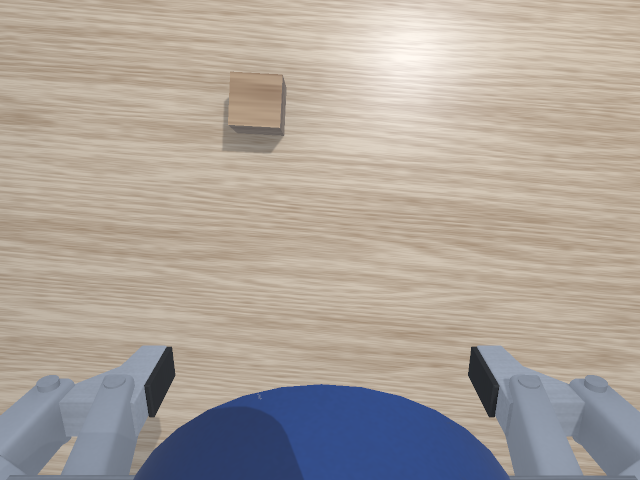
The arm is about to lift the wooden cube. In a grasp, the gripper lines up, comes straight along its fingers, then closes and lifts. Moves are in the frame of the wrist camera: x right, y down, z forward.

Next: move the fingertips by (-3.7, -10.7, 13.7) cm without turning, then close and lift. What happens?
It's held firmly, and lifts cleanly.
